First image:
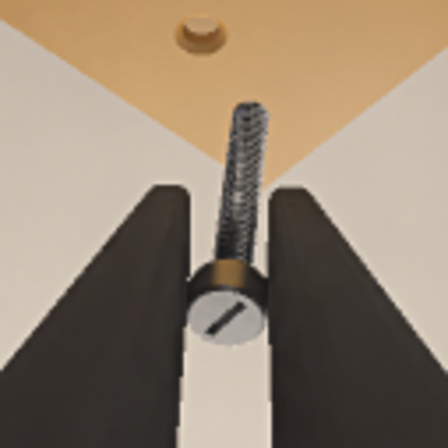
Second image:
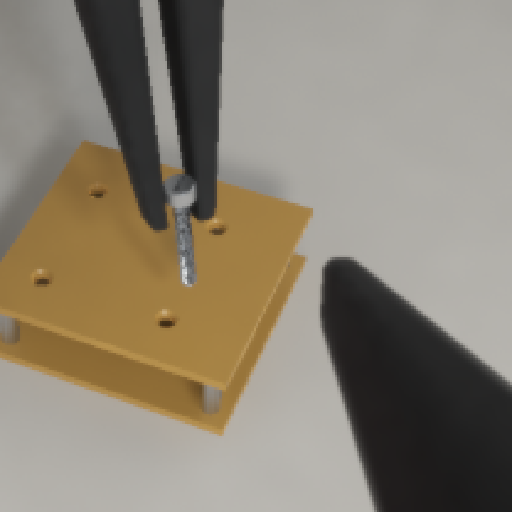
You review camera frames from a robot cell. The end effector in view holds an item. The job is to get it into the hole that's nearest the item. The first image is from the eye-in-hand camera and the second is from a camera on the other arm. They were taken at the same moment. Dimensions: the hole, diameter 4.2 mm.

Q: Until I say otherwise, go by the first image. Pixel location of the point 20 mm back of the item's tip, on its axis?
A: (235, 239)
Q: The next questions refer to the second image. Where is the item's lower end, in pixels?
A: (188, 280)
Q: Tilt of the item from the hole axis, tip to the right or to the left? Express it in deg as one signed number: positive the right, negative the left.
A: +5.8
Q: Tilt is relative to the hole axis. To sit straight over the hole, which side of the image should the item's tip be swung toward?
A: Left
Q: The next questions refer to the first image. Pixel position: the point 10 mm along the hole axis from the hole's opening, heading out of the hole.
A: (198, 96)
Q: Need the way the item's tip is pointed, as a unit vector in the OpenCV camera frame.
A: [0.09, -0.65, 0.76]
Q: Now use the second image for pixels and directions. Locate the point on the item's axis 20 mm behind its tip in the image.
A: (182, 220)
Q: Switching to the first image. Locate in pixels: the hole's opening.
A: (201, 35)
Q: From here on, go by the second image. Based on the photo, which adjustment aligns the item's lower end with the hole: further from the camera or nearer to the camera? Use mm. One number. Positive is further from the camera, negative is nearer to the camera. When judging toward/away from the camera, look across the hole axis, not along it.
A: -2
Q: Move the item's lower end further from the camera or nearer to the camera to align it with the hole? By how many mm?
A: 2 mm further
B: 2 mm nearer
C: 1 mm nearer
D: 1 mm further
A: B
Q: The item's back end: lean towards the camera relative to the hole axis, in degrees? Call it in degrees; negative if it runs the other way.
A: -4.1
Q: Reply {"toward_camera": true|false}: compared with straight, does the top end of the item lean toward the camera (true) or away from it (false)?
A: {"toward_camera": false}
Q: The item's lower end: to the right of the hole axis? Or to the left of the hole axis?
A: right
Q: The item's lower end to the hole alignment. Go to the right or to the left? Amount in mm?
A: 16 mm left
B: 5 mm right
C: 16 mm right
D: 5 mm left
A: D
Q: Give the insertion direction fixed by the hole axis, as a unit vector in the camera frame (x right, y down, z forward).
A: [0.00, 0.65, 0.76]
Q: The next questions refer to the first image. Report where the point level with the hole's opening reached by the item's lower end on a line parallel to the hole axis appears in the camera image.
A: (251, 36)
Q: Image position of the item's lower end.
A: (250, 114)
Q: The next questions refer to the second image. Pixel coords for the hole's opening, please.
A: (166, 318)
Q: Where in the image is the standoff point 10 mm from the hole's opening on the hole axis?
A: (166, 292)
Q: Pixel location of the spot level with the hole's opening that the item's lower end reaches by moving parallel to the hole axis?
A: (187, 313)
